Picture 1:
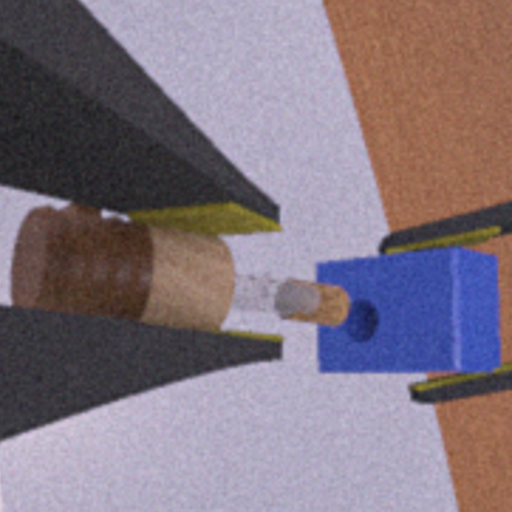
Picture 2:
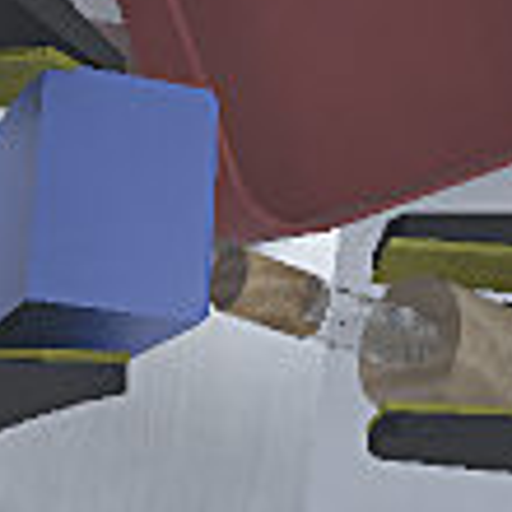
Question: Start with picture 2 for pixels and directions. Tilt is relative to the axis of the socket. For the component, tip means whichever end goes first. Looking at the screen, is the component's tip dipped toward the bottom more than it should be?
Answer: No
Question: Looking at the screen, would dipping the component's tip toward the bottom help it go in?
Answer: Yes
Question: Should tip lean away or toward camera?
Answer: away
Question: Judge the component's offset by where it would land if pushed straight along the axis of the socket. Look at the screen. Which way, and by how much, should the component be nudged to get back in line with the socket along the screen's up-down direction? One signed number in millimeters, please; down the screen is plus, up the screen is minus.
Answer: -1.7 mm
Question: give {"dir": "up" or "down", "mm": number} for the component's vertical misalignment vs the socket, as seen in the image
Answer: {"dir": "down", "mm": 1.7}
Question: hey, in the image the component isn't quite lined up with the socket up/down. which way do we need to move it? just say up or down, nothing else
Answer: up
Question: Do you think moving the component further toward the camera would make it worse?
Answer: Yes
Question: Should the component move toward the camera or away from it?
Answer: away
